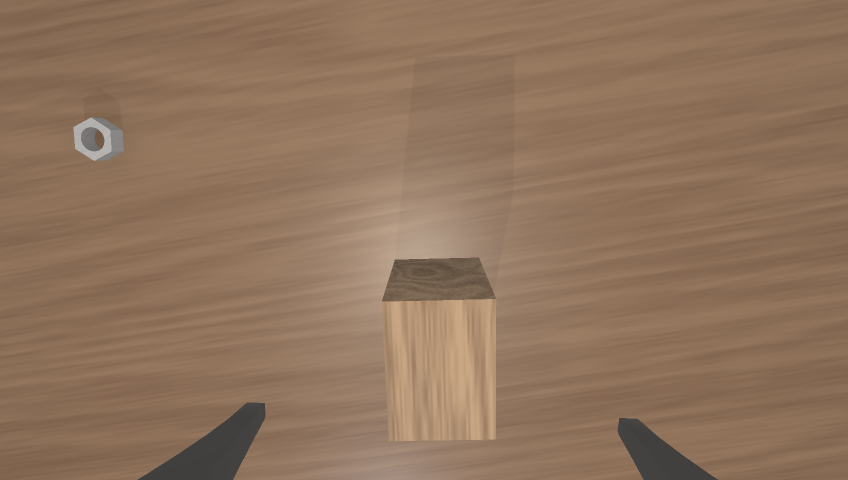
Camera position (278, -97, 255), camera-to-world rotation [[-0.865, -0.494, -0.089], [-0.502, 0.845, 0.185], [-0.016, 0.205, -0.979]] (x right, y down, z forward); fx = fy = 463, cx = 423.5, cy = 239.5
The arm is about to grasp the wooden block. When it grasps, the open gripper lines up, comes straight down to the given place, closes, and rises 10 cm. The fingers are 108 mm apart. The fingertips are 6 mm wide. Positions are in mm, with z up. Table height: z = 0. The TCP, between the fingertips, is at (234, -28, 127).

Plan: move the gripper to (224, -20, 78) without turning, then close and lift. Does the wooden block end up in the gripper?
No.

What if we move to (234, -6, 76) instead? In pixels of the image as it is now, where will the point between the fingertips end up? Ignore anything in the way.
(412, 386)

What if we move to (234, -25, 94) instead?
(434, 372)
